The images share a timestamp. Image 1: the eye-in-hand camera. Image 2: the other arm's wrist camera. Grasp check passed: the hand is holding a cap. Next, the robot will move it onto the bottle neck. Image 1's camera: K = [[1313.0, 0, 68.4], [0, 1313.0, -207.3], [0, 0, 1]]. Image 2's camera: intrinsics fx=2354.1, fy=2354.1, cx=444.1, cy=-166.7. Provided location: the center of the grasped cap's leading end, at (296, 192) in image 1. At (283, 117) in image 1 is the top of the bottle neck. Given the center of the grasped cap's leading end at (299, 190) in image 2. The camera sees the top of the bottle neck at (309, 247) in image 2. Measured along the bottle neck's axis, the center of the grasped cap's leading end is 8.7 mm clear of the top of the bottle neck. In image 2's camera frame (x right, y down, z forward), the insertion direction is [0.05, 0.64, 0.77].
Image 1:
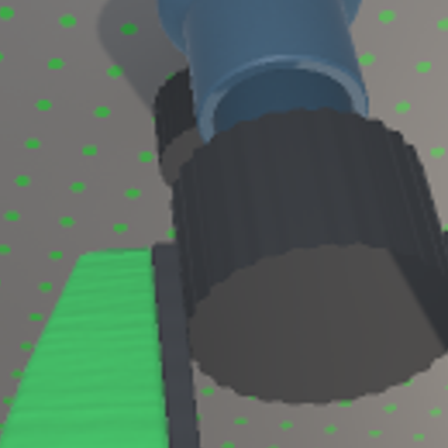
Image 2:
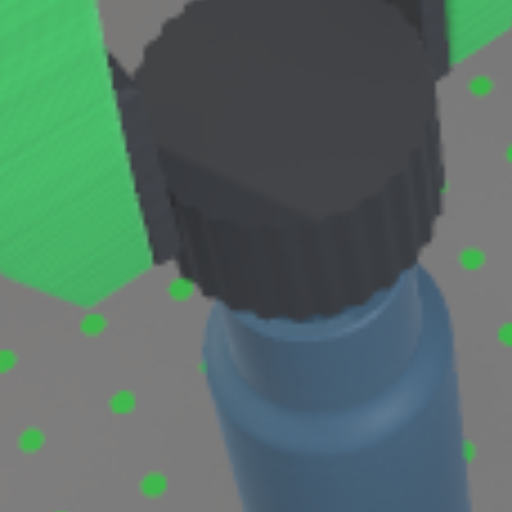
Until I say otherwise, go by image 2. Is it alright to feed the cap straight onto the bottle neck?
Yes. It's lined up and straight, so push it straight on.
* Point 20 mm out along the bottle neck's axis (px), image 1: (320, 304)
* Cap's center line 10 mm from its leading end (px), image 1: (316, 290)
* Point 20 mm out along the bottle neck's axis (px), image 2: (283, 112)
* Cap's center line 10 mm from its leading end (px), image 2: (286, 120)
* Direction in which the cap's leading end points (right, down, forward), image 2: [0.05, 0.64, 0.77]
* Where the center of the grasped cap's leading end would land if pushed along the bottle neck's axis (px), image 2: (310, 246)
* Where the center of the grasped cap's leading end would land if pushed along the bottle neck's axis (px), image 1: (282, 118)
